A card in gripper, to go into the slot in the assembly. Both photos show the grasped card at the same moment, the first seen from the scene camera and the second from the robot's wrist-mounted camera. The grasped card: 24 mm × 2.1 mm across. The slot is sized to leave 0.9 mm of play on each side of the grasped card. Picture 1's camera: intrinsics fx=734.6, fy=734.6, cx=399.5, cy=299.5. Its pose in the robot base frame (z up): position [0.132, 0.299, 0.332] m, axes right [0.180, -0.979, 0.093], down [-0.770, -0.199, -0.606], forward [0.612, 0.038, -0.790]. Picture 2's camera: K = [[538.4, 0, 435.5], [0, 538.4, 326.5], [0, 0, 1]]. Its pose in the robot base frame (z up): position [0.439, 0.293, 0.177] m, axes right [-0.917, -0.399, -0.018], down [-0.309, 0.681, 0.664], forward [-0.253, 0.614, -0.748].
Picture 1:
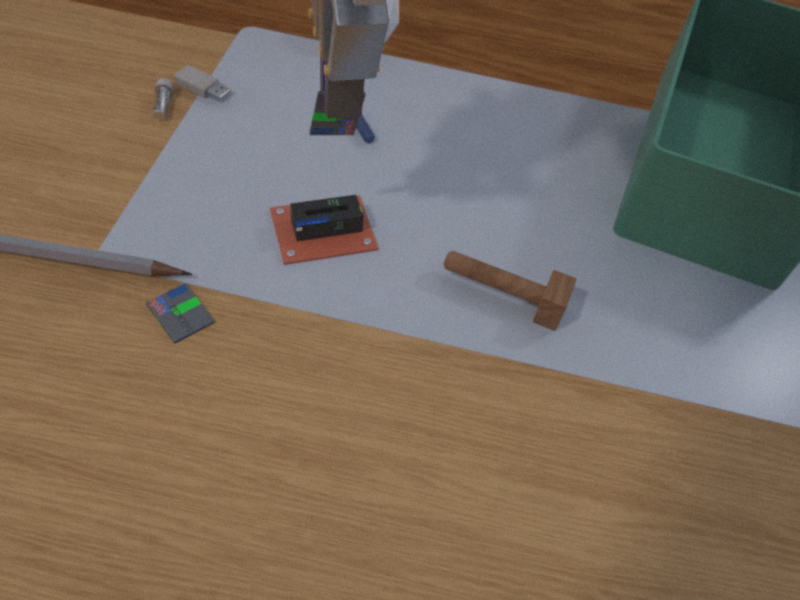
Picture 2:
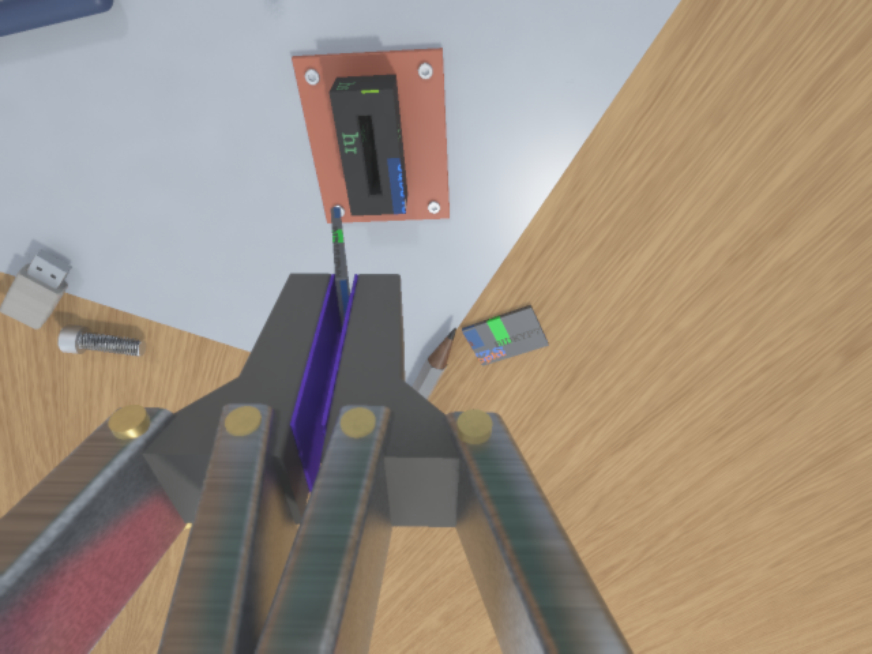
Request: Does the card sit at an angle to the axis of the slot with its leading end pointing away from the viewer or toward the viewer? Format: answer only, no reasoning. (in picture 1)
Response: away
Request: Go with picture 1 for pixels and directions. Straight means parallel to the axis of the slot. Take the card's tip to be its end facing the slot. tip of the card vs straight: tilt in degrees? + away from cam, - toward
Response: +10°
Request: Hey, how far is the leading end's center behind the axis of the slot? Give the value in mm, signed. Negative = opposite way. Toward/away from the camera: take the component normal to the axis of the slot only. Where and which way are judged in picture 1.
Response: 0.7
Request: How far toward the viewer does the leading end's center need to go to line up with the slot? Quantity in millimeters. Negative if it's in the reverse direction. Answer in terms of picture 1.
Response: 0.7
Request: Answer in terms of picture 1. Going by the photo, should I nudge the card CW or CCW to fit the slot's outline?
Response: Nudge it 3° CCW.
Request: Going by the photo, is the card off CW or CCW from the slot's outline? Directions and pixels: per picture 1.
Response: It's off 3° CW.
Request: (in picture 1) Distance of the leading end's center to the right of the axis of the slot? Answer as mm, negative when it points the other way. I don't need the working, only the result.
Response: 1.7
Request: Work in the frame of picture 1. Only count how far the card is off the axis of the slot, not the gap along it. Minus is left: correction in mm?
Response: -1.7 mm
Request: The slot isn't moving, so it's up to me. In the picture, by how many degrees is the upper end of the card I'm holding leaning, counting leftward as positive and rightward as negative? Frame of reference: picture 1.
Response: -8°
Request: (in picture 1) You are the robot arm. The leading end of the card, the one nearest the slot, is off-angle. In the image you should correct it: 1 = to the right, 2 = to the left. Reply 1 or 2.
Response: 1
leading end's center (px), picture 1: x=331, y=133
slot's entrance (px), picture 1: x=327, y=209
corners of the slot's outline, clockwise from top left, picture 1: x=304, y=210, x=347, y=204, x=348, y=209, x=306, y=215
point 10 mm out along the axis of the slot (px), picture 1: x=327, y=197
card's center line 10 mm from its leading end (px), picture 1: x=334, y=121
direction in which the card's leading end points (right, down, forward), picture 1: [-0.24, 0.45, 0.86]
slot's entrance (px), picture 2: x=370, y=157
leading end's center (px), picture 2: x=341, y=255
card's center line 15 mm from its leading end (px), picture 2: x=344, y=288
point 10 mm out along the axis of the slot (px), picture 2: x=366, y=172
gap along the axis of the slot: 56.8 mm
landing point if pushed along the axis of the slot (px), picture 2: x=368, y=152
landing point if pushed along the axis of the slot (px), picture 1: x=329, y=209
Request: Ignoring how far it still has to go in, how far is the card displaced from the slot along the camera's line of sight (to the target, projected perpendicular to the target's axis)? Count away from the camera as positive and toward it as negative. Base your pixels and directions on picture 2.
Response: -1.5 mm
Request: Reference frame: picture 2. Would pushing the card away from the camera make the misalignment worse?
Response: No
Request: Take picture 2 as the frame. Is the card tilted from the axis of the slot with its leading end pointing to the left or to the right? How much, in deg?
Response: left, 9 deg
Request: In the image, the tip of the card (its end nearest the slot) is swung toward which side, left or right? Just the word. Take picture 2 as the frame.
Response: left
